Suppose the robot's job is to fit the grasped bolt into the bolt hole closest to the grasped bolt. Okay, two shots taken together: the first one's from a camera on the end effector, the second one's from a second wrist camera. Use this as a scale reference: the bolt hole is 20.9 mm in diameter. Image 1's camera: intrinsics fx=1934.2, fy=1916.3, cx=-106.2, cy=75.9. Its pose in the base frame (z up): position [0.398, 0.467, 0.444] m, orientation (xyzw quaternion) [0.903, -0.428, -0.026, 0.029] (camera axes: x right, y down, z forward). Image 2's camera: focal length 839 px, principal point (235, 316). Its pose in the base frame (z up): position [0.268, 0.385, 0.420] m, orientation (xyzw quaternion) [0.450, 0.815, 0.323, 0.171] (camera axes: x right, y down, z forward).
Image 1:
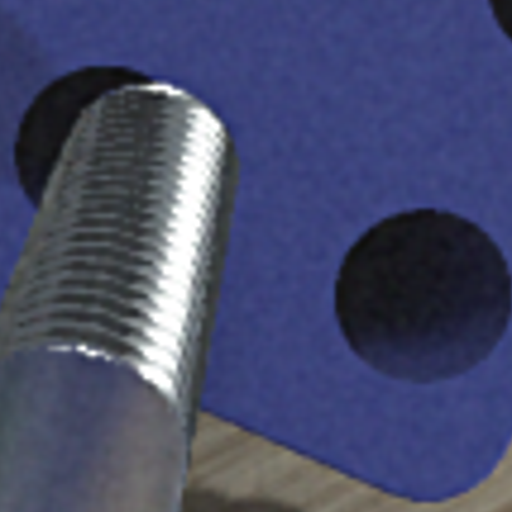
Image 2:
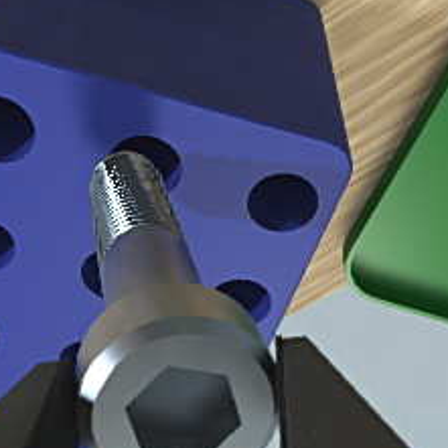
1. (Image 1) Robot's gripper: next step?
Tilt the grasped bolt's back end 12° right and 16° toward the top of the picture, pivoting on its tip. Move the grasped bolt 4.8 mm left. Then guide it straight in.
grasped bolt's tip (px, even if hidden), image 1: (152, 161)
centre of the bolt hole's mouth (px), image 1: (103, 153)
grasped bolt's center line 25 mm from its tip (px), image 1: (125, 255)
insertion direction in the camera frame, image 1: [0.02, -0.07, 1.00]
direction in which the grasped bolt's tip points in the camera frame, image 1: [0.23, -0.34, 0.91]
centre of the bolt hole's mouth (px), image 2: (144, 168)
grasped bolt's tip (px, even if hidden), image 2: (125, 185)
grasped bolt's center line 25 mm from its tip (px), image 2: (133, 214)
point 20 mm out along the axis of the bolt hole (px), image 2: (139, 209)
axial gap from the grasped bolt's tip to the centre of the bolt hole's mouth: 7.8 mm
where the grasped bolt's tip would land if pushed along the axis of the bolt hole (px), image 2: (128, 169)
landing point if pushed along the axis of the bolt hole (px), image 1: (144, 153)
